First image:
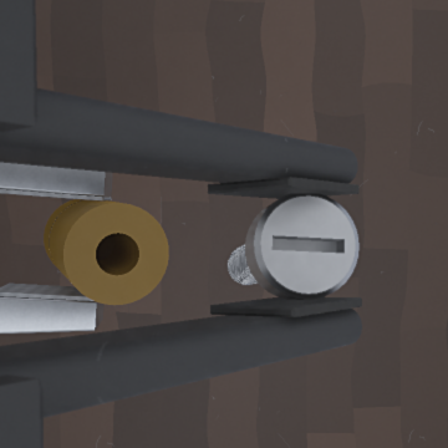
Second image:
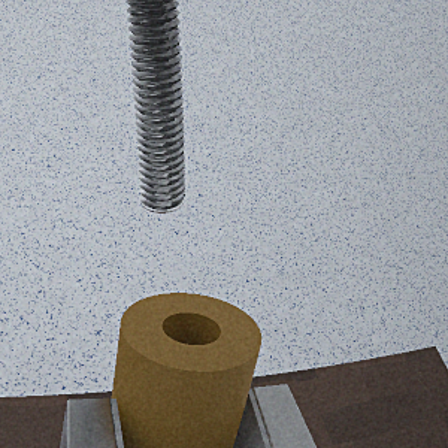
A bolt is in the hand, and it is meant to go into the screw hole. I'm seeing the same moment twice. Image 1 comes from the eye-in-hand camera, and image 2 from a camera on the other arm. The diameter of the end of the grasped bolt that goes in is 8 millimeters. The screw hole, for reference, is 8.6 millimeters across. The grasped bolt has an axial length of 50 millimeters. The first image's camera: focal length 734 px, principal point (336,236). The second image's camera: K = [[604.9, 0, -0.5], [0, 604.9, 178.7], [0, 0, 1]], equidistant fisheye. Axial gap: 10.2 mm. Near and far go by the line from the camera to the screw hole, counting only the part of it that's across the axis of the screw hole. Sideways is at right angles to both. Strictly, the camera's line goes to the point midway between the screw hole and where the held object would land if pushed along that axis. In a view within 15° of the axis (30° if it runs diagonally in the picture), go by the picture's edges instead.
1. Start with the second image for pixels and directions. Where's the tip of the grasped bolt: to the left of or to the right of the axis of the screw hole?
Left

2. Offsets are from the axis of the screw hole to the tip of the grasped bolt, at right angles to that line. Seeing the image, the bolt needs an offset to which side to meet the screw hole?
The right

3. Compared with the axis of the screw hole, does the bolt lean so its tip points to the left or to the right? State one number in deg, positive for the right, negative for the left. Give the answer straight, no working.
5.4

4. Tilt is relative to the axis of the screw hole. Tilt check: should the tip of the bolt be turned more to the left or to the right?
left

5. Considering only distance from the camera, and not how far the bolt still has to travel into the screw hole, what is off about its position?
It is too far from the camera

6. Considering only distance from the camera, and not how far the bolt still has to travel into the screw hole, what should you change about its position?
Move it closer to the camera

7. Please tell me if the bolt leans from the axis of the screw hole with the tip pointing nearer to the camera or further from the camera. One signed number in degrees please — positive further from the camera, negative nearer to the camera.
12.2
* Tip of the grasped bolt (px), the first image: (246,265)
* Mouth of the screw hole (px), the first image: (117,254)
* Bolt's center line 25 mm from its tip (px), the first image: (271,257)
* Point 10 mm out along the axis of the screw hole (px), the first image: (126,259)
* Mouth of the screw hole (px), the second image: (191,328)
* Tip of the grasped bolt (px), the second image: (162,201)
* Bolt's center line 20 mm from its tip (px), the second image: (158,93)
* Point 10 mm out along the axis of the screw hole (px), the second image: (201,266)
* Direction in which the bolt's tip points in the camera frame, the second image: [0.16, 0.86, 0.48]
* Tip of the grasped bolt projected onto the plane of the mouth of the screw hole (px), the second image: (156,255)
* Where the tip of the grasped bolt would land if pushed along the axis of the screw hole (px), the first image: (230,260)
